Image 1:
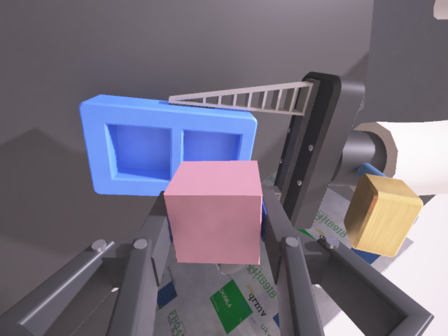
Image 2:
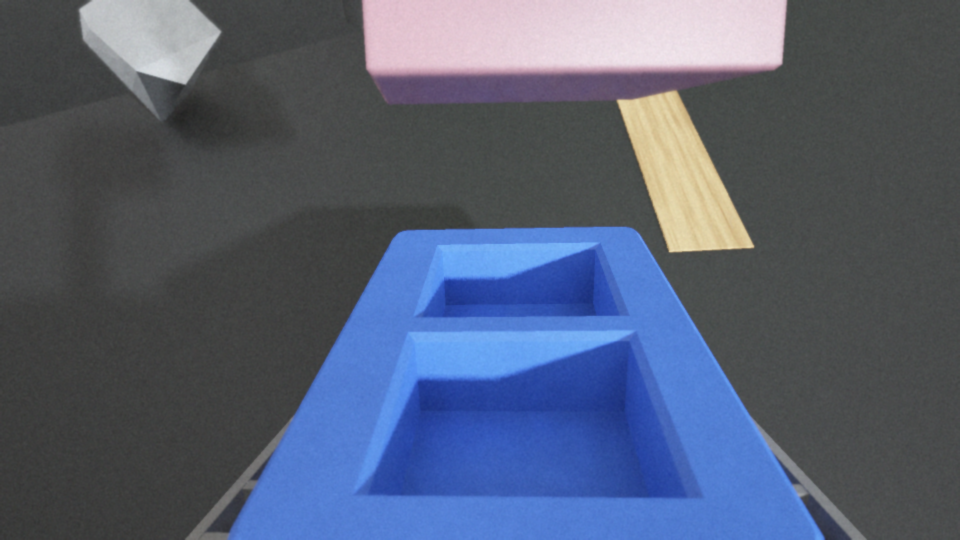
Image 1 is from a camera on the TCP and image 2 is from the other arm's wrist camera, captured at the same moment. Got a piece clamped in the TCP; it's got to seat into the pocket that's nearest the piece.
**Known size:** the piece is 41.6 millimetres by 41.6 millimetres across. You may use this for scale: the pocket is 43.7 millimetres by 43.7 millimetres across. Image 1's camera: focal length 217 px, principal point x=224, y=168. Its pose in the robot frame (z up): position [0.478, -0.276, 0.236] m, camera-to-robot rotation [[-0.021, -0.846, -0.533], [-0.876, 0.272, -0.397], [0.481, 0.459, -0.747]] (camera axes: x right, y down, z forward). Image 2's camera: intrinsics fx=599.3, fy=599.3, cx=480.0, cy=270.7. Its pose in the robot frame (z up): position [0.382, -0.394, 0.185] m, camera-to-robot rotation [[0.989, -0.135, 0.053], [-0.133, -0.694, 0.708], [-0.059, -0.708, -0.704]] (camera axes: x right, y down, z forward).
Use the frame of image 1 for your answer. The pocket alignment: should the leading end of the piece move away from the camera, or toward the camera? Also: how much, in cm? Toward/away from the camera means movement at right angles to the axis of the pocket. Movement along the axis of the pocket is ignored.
away, 0.16 cm

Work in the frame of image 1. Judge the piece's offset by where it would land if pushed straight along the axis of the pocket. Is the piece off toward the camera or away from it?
toward

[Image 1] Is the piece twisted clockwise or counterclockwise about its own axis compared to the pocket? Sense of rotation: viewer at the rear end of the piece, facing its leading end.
counterclockwise

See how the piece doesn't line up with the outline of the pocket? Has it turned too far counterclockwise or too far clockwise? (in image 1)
counterclockwise

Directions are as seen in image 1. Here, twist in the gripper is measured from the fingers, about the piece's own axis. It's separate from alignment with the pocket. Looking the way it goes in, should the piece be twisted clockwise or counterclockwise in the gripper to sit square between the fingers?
It should be twisted clockwise in the gripper.

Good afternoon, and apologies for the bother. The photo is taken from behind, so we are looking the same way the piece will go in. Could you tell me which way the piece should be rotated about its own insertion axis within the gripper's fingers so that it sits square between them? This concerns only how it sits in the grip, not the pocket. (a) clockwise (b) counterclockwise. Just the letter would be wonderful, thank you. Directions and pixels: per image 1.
a

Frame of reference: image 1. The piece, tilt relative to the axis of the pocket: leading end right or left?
right

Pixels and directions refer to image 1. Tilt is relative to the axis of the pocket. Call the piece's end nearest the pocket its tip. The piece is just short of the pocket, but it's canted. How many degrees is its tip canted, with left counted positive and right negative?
-10°

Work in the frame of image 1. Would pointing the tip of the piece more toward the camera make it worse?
No

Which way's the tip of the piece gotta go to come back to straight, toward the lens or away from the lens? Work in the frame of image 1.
Toward

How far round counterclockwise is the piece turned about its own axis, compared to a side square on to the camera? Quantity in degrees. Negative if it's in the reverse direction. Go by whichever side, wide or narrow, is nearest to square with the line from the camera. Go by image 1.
10
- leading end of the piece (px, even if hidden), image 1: x=221, y=192
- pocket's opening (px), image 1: x=210, y=159
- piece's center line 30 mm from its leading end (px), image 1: x=215, y=227
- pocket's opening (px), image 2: x=522, y=396
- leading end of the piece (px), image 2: x=538, y=90
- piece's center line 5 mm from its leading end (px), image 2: x=538, y=50
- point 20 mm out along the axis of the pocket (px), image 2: x=521, y=288
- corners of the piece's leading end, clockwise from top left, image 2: x=372, y=74, x=773, y=69, x=632, y=99, x=389, y=104
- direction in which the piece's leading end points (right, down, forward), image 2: [0.02, 0.98, 0.21]
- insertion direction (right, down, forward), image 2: [0.03, 0.93, 0.38]
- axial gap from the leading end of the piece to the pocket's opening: 5.01 cm
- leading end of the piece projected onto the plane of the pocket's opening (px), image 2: x=537, y=408
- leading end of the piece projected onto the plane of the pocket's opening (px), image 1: x=214, y=156
